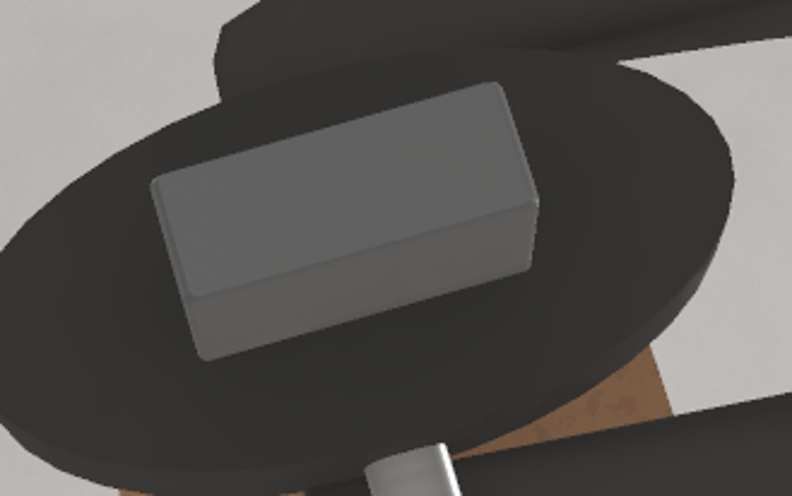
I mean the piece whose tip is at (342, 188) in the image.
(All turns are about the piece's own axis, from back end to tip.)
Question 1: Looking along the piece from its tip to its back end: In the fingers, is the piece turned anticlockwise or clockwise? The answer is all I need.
Anticlockwise

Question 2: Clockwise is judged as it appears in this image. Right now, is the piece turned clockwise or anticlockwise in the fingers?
Anticlockwise

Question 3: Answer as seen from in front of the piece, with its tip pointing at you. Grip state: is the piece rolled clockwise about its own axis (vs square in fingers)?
No

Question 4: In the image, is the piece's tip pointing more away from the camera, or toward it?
Toward
